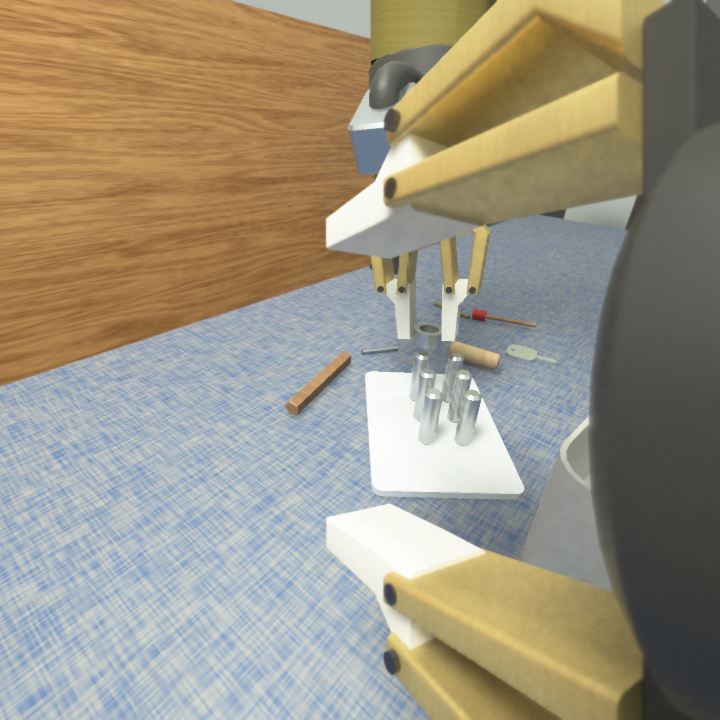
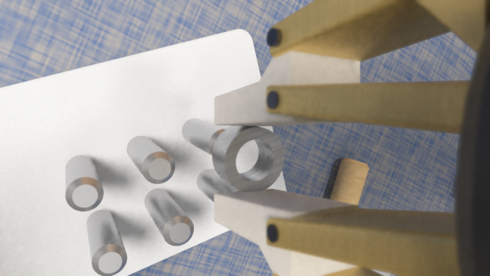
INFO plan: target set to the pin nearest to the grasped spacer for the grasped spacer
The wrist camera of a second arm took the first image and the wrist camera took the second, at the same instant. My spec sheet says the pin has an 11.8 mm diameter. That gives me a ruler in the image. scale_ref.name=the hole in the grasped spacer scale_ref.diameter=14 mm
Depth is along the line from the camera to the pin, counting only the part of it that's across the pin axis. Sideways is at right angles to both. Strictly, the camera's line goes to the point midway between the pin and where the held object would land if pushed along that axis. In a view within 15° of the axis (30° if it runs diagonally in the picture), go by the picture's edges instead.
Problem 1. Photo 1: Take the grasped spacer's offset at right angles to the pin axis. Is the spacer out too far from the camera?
Yes
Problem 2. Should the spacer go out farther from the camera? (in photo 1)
No
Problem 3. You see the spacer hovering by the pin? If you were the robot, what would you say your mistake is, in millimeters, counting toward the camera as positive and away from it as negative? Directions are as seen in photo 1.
-2.7 mm
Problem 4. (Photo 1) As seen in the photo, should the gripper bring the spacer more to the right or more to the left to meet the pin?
It should bring it more to the left.
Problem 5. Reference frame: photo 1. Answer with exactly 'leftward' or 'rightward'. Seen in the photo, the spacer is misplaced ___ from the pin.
rightward
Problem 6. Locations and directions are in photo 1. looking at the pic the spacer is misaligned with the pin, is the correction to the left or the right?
to the left
